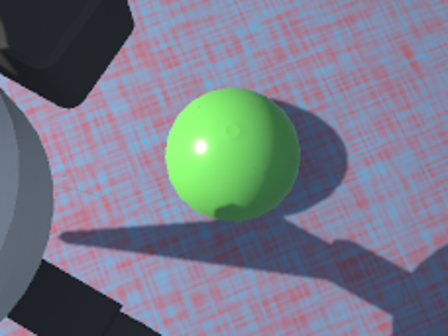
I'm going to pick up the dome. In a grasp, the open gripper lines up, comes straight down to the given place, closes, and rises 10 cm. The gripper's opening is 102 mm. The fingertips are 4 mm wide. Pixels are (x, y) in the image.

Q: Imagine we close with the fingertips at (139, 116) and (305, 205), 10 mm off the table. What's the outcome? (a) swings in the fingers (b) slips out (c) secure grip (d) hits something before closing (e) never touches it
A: c
